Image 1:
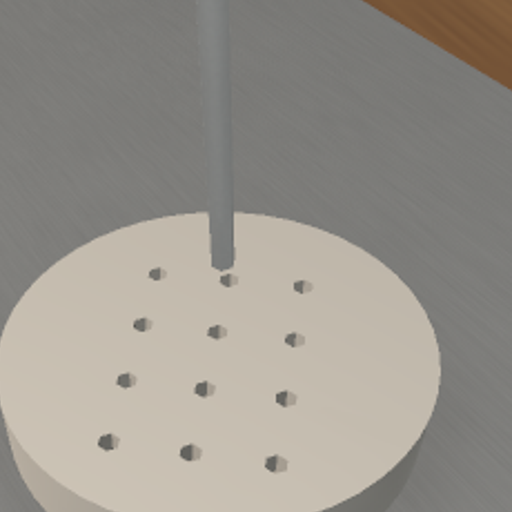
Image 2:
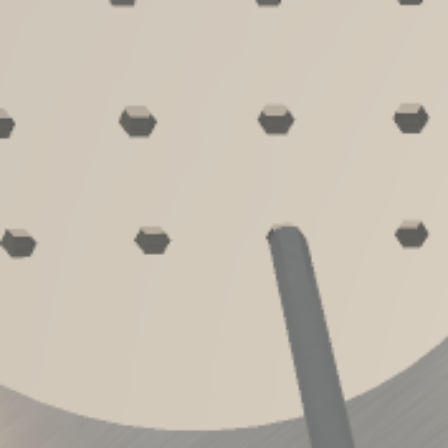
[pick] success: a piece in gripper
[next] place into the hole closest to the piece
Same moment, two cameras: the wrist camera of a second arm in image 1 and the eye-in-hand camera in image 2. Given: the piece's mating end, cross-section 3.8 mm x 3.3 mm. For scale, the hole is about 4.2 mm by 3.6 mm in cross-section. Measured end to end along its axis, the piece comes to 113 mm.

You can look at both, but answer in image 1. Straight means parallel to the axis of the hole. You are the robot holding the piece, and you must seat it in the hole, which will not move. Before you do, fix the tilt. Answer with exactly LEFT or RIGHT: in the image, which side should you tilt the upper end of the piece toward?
RIGHT

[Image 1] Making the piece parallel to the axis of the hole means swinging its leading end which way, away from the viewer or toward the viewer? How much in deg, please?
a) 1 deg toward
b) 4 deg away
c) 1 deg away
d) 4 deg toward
d

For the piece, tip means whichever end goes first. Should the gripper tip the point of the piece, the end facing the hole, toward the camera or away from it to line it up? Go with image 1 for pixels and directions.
Toward the camera
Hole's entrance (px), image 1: (204, 389)
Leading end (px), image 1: (223, 263)
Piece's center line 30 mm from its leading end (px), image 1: (216, 90)
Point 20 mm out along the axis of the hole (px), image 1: (206, 307)
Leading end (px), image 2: (287, 239)
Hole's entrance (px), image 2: (276, 119)
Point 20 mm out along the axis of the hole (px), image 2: (283, 212)
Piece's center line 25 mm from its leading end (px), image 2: (321, 395)
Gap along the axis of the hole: 0.0295 m
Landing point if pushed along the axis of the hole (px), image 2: (275, 99)
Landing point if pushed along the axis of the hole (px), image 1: (218, 391)
